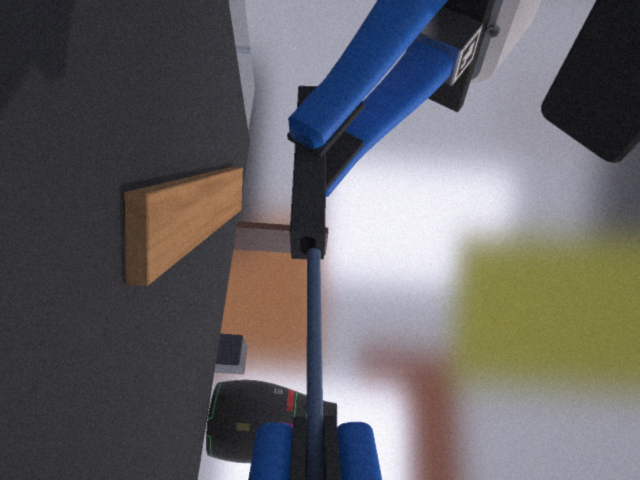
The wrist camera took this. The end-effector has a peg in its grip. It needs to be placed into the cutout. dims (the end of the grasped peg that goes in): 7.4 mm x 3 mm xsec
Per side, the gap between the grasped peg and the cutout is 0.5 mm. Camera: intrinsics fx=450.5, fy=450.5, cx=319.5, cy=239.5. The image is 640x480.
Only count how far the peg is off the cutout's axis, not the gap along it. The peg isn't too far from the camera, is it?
No, it isn't.
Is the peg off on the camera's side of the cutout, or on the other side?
the camera's side
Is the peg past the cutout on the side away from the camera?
No
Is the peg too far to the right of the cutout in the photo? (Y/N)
Y
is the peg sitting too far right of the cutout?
yes
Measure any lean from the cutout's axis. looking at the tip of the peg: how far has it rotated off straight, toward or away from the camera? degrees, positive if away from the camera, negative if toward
+4°
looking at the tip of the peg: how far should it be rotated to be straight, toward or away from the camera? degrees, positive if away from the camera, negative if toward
-4°
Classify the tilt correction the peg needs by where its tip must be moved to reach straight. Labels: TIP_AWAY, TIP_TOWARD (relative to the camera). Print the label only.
TIP_TOWARD
